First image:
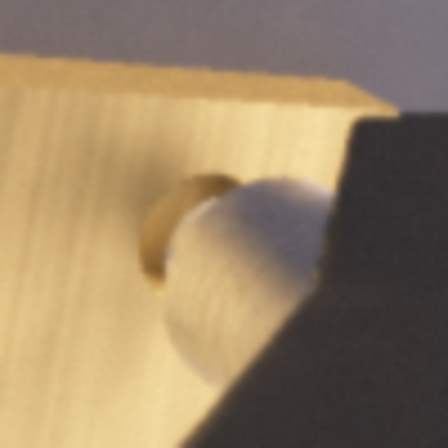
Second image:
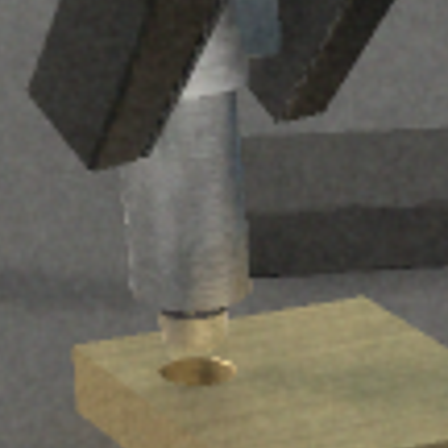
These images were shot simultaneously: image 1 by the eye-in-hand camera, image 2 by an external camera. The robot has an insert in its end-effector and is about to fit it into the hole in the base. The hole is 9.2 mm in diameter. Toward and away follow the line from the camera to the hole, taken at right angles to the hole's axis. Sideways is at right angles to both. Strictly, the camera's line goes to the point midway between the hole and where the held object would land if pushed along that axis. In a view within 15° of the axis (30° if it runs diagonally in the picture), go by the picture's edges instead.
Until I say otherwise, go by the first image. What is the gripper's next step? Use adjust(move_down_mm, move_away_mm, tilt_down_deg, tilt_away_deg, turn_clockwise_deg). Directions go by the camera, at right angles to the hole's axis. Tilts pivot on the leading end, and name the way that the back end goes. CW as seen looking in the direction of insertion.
adjust(0.0, 1.1, 3, 1, 0)

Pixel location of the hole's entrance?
(202, 238)

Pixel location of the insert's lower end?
(219, 252)

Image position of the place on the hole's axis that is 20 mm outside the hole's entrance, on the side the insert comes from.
(347, 354)

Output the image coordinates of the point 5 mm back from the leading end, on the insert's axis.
(255, 276)

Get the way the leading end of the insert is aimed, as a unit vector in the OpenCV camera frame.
[-0.59, -0.19, 0.78]

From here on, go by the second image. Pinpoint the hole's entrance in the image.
(197, 371)

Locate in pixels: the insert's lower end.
(195, 340)

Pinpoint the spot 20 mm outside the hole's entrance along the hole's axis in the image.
(192, 210)

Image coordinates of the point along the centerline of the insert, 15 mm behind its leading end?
(185, 218)

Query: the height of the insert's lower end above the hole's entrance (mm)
4

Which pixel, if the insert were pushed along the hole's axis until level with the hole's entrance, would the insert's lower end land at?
(196, 374)

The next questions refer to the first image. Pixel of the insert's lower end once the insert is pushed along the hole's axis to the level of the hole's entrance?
(191, 229)
